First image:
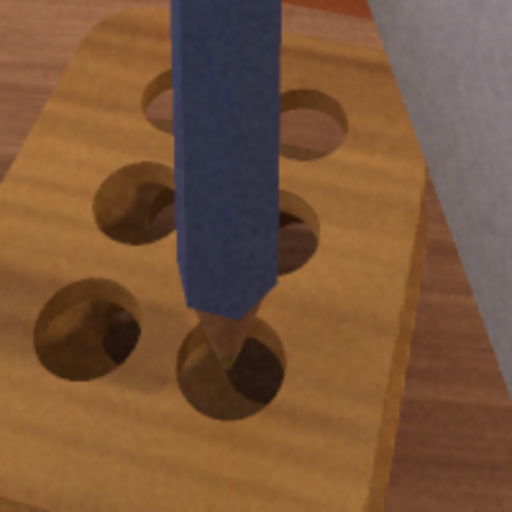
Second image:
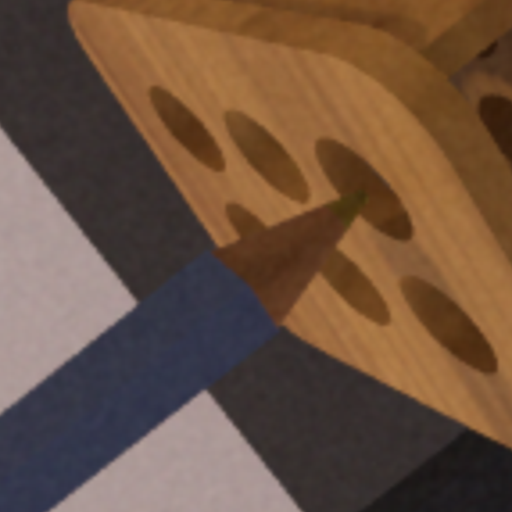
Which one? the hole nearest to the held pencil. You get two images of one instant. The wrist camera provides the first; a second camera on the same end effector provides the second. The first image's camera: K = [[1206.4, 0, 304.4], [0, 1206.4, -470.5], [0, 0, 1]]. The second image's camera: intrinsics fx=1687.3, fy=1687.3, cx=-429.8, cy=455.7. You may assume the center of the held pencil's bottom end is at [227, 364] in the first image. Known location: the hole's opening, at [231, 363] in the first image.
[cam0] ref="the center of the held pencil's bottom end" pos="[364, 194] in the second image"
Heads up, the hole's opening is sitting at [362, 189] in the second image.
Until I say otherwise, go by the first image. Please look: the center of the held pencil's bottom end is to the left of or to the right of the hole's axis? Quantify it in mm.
0.4 mm left
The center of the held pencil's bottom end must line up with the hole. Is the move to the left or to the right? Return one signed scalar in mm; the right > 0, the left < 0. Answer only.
0.4
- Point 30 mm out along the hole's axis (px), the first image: [228, 122]
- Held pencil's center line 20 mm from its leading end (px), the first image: [226, 209]
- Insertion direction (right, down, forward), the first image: [-0.01, 0.94, 0.35]
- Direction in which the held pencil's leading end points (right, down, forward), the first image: [-0.02, 0.94, 0.35]
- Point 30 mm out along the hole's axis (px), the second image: [56, 432]
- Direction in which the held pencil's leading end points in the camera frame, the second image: [0.77, -0.63, -0.12]
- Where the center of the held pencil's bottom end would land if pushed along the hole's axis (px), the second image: [366, 193]
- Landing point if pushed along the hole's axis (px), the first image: [227, 365]
